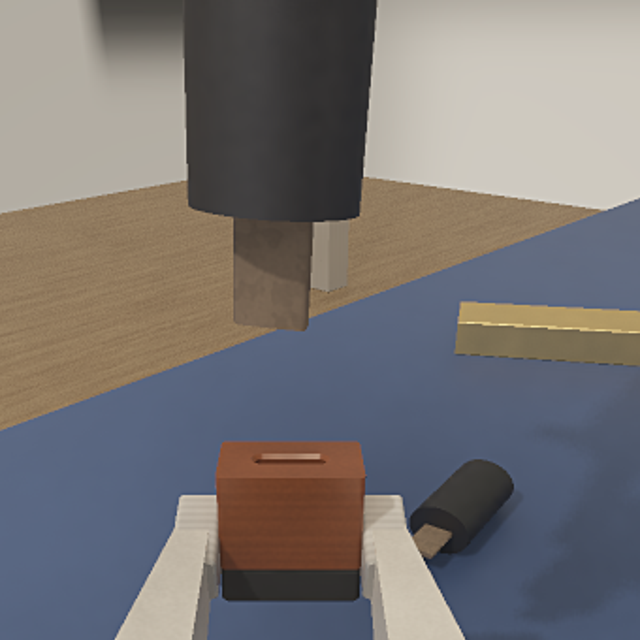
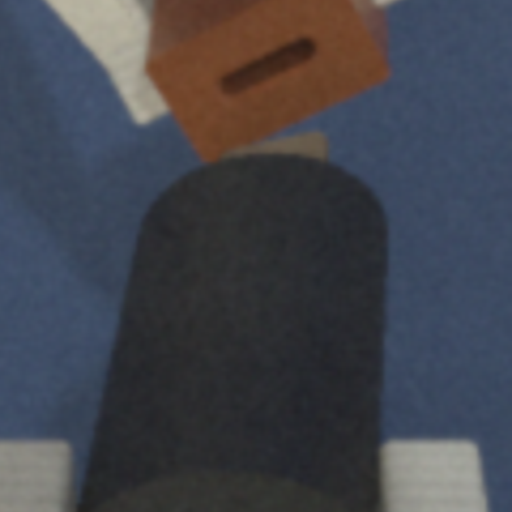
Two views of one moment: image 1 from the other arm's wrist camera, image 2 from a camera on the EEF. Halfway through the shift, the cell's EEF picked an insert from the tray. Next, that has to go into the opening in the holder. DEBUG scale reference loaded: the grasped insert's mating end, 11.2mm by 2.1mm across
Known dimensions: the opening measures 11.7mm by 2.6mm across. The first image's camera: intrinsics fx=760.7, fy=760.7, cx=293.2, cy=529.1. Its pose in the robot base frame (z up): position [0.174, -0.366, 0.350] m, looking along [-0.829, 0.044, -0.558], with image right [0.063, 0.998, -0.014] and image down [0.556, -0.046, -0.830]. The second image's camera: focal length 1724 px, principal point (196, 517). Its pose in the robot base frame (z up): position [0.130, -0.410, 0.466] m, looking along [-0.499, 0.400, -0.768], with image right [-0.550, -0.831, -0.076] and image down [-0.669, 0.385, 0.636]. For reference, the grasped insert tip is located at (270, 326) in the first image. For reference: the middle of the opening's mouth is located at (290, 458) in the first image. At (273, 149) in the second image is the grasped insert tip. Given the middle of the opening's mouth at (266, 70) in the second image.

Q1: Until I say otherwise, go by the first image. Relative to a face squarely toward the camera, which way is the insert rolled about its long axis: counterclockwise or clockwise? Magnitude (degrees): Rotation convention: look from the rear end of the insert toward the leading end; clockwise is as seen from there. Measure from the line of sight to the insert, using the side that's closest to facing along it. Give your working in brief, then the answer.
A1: Across its leading end, its midline runs from (235, 322) to (305, 329)
Square to the camera, that would run from (234, 324) to (306, 327)
So it's rolled about 14° clockwise
Final answer: 14° clockwise
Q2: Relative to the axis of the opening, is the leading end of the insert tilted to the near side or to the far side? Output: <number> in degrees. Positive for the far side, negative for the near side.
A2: 1
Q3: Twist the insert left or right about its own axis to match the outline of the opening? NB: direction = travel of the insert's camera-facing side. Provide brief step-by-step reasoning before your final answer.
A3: Across its leading end, its midline runs from (235, 322) to (305, 329)
Matched to the opening, that would run from (234, 324) to (306, 327)
So it's rolled about 13° left
Final answer: right
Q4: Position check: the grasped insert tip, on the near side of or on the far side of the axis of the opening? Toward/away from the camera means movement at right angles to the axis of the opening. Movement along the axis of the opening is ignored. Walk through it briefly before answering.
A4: The first image: leading end at (270, 326), opening at (290, 458)
The second image: leading end at (273, 149), opening at (266, 70)
Let g be the gap along the axis, d the offset away from the first image's camera, and s the offset to the right in the first image
s ≈ -3.0 mm
In the first image it looks 19.3 mm out along the axis: 0.91 g + 0.42 d + 0.01 s = 19.3
In the second image it looks 1.1 mm across the axis (right is positive): 0.53 d - 0.85 s = 1.1
Solving: g = 22.5 mm, d = -2.7 mm
Final answer: near side
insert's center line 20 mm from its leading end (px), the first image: (274, 175)
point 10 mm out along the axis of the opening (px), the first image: (290, 400)
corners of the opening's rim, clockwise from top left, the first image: (255, 455), (325, 455), (326, 462), (255, 462)
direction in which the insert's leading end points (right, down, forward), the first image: [-0.04, 0.85, 0.52]
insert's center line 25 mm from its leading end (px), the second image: (253, 301)
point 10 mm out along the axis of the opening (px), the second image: (263, 118)
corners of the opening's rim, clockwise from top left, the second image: (214, 84), (307, 37), (319, 57), (226, 102)
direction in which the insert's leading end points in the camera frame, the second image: [0.10, -0.69, 0.72]
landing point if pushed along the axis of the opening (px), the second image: (278, 39)
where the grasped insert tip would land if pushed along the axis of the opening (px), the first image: (272, 465)
